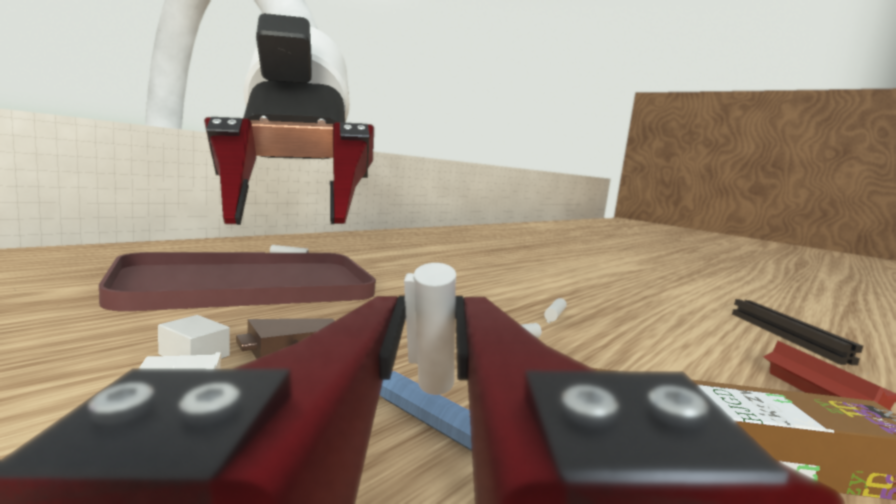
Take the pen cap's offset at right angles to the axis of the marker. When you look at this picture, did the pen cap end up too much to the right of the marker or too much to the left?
left
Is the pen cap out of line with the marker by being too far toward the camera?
Yes
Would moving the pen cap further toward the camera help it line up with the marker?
No
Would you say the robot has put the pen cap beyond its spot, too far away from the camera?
No
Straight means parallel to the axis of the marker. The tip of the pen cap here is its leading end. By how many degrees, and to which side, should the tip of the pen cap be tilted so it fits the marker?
21° to the right
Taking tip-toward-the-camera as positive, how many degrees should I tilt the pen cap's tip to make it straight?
26 degrees
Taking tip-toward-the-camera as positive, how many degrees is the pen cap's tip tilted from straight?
-26 degrees
